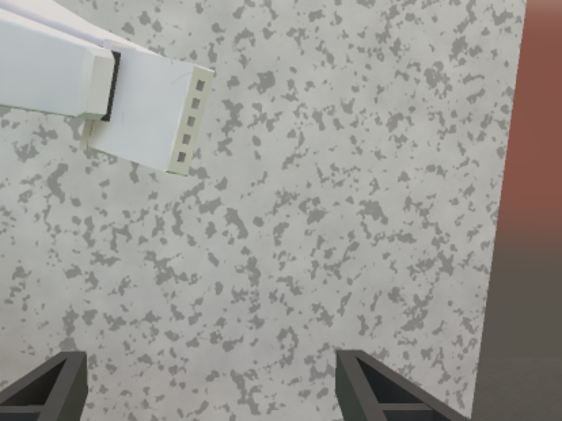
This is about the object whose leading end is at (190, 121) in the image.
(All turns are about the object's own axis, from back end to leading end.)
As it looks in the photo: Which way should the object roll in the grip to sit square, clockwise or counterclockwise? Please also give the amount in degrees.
Counterclockwise, 6°

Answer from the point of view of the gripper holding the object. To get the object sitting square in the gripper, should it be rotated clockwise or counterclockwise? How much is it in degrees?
Clockwise, 6°

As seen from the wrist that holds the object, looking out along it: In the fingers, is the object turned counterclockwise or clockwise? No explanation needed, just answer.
Counterclockwise

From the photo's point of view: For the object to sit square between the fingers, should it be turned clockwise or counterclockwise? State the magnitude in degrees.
Counterclockwise, 6°
